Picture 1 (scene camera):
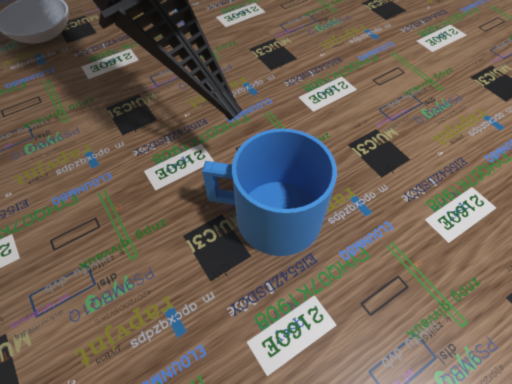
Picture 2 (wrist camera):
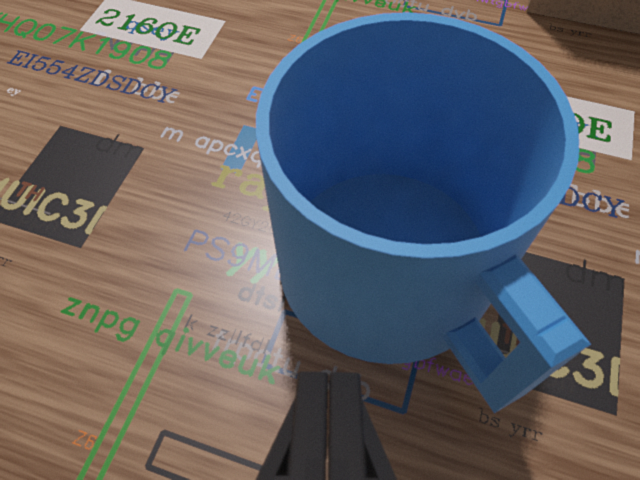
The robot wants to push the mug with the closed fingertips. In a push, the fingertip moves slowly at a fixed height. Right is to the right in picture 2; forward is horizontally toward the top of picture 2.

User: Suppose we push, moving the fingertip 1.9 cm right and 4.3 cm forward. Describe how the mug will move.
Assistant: It slides along with almost no turn.

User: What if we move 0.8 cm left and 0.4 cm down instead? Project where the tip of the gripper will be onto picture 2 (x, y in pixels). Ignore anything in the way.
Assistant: [290, 395]

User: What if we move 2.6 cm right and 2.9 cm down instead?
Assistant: [426, 419]

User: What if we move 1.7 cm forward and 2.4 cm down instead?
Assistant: [327, 349]
